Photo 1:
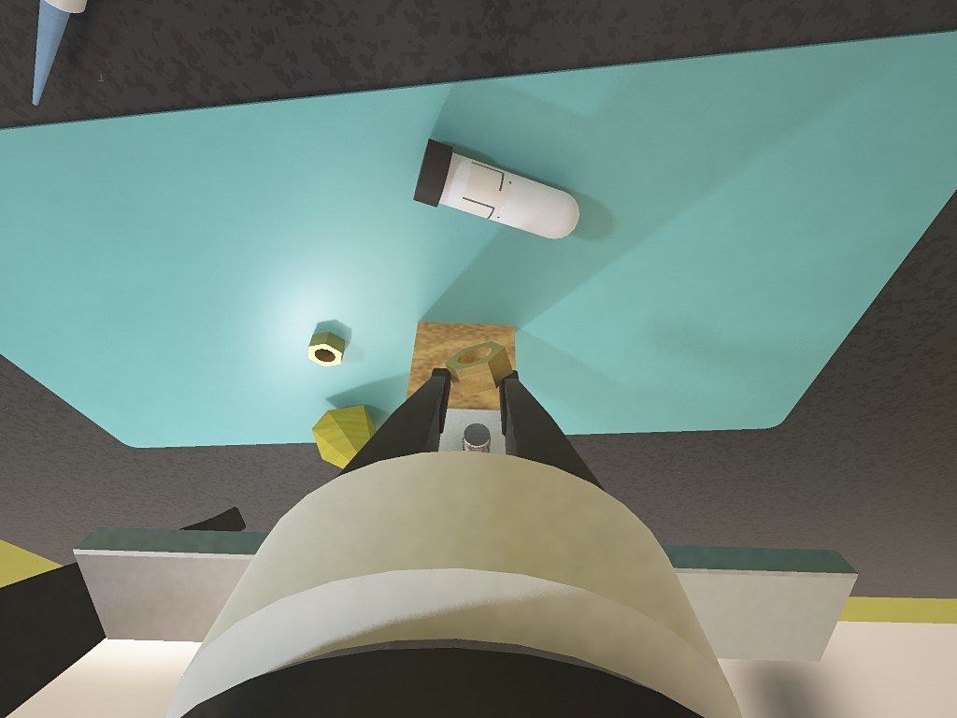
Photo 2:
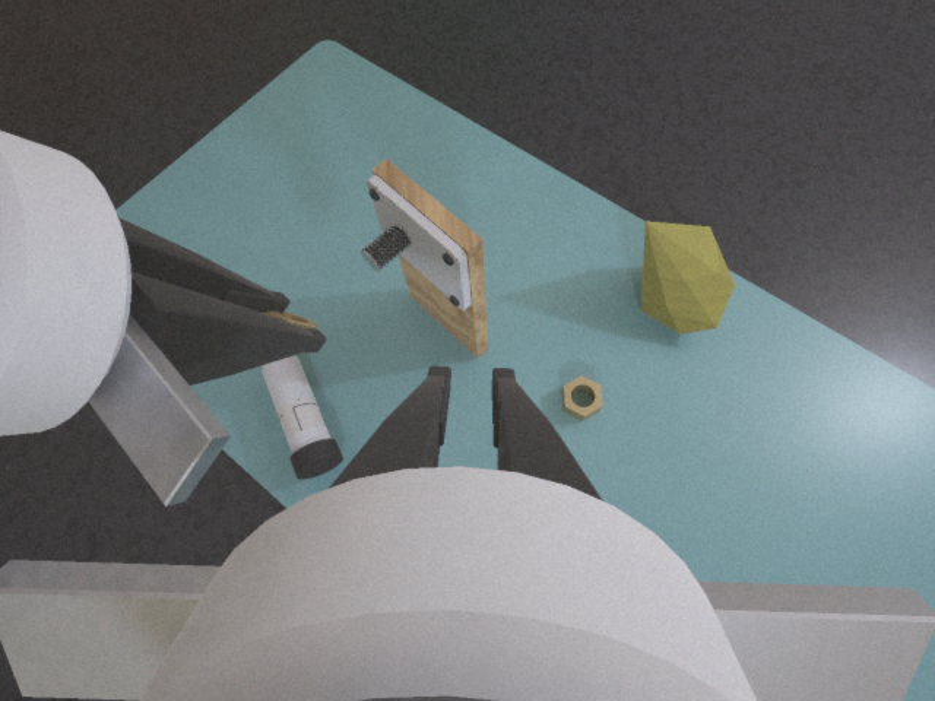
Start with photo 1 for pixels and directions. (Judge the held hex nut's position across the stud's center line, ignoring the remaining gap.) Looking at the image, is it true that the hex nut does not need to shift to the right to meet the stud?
Yes
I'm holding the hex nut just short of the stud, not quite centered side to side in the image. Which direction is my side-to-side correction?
Leftward.
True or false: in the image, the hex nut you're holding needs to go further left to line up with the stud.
True
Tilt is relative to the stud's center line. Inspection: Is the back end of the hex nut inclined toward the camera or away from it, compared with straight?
The back end is inclined 28° away from the camera.
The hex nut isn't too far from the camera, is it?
No, it isn't.
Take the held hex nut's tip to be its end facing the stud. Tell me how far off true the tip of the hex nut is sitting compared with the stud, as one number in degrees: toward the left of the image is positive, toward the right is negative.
-20°
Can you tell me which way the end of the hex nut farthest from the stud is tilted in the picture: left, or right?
Left
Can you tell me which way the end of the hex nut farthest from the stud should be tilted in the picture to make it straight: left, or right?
Right
